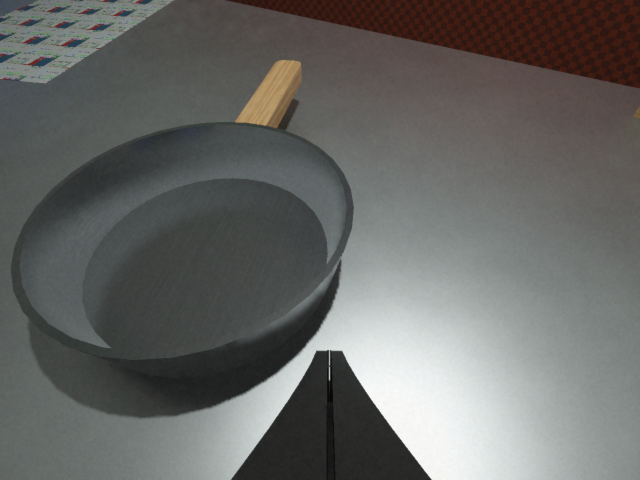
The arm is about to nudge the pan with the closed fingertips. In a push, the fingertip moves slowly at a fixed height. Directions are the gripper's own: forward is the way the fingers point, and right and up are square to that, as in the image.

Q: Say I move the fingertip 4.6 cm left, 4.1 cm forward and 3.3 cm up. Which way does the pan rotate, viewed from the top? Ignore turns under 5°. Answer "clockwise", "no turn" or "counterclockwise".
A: no turn

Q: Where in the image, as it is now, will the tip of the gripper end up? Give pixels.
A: [239, 268]
